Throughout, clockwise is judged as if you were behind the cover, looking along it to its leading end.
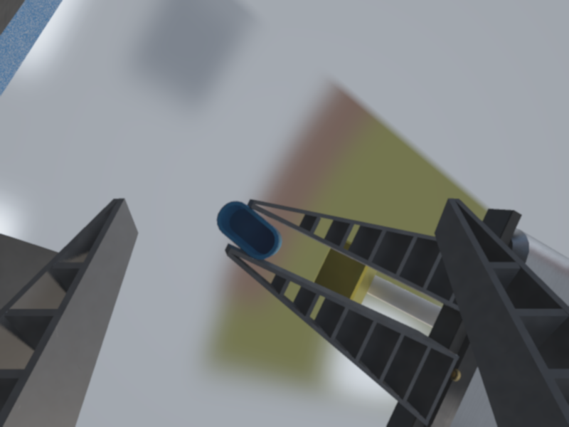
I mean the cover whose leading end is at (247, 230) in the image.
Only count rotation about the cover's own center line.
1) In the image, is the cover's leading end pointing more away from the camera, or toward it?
Toward

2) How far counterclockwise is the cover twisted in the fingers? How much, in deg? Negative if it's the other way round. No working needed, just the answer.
13

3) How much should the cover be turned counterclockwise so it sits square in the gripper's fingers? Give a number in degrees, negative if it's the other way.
-13
